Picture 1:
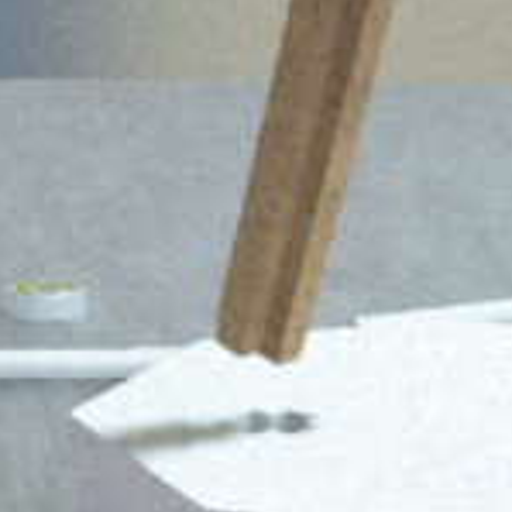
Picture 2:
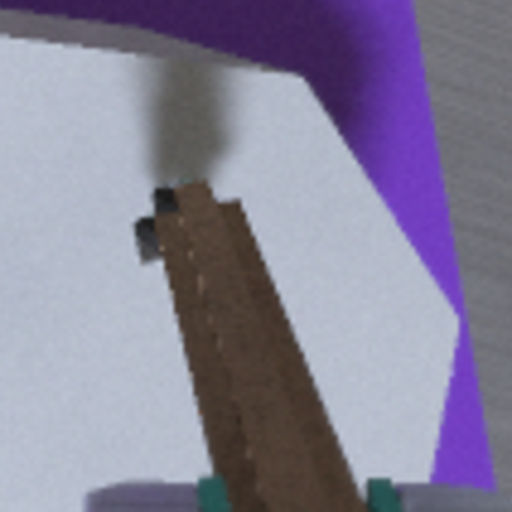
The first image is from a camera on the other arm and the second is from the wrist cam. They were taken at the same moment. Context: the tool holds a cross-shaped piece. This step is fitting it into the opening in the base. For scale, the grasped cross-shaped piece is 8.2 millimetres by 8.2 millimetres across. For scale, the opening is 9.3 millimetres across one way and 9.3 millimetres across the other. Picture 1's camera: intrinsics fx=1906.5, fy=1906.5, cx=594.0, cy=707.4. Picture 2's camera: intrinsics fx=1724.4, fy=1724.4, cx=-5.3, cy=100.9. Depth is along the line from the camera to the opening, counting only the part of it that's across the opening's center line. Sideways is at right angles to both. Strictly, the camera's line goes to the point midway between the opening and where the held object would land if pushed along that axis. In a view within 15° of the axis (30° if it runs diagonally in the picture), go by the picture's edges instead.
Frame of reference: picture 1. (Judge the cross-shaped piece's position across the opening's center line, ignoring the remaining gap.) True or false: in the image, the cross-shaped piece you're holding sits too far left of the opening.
True
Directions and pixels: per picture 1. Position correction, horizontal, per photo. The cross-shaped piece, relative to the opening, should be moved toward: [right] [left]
Right
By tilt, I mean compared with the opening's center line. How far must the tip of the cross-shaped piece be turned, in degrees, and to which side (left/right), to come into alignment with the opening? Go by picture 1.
13.6 degrees, right
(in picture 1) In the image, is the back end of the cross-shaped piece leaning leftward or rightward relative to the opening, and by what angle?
Rightward, 13.6°
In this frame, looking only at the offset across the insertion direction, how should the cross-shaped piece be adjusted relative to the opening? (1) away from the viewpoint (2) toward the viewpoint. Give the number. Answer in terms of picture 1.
1
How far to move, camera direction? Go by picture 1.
2.8 mm away from the camera.
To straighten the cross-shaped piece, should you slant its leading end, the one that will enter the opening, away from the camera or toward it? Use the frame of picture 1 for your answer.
toward
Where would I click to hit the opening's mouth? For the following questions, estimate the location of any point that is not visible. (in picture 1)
(270, 420)
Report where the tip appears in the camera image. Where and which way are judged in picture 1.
(256, 345)
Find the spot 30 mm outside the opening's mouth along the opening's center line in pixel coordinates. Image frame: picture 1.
(265, 102)
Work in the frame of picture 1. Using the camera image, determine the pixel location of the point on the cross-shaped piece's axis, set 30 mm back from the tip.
(332, 39)
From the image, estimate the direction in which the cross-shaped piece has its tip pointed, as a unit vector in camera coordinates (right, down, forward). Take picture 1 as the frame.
[-0.31, 0.79, 0.53]
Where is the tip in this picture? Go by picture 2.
(199, 222)
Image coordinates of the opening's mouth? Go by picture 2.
(181, 228)
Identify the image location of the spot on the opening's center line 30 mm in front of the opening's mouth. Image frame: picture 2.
(323, 308)
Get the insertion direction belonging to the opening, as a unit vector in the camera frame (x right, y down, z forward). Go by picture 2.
[-0.29, -0.15, 0.94]
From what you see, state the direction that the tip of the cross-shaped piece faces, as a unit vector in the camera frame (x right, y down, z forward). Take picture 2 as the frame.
[0.02, -0.23, 0.97]
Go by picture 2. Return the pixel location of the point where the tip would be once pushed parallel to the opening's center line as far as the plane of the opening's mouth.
(166, 204)
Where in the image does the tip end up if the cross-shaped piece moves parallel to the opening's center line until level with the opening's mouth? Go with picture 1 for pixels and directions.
(258, 428)
